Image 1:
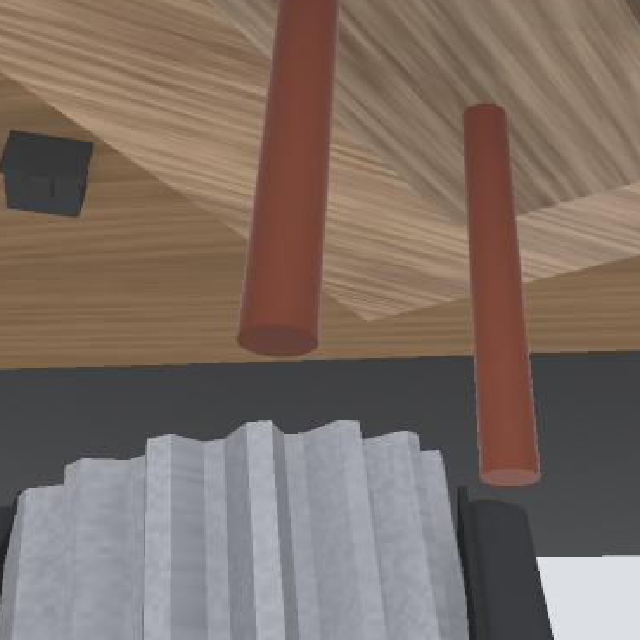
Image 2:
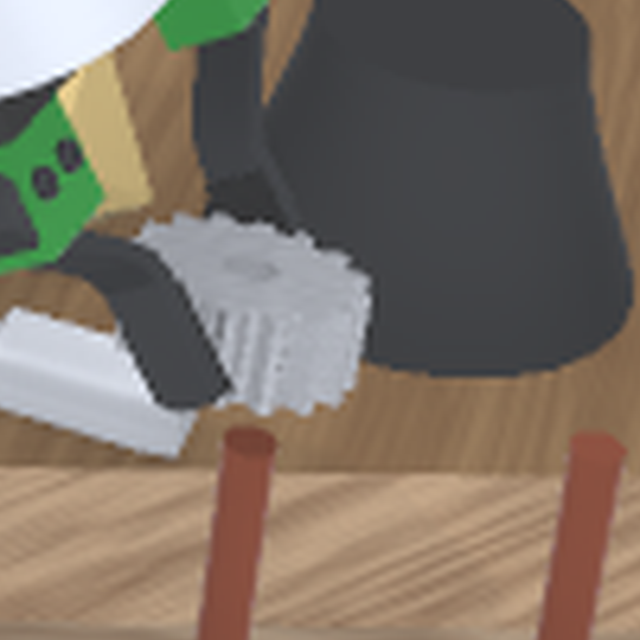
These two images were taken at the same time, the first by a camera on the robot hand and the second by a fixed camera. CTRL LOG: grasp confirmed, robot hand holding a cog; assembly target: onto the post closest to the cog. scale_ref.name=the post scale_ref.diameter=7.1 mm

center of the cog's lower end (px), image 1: (235, 497)
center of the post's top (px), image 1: (277, 341)
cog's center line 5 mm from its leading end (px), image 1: (238, 573)
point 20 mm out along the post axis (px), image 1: (252, 612)
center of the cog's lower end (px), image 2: (232, 356)
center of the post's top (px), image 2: (250, 441)
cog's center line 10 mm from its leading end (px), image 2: (245, 288)
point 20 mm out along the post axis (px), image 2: (267, 316)
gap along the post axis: 13 mm
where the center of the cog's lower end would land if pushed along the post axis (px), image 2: (221, 439)
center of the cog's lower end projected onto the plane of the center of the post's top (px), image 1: (254, 324)

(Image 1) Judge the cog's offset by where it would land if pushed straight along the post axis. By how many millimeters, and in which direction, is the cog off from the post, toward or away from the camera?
3 mm toward the camera

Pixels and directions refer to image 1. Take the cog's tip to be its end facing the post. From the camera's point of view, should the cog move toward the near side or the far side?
Toward the far side.

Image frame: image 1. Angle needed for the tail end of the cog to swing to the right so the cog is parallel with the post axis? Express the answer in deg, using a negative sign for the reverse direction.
-9

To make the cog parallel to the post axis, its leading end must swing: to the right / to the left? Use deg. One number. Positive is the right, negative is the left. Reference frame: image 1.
9

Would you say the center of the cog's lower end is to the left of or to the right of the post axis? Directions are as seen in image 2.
left

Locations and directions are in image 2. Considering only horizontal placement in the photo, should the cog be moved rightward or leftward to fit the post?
It should be moved rightward.
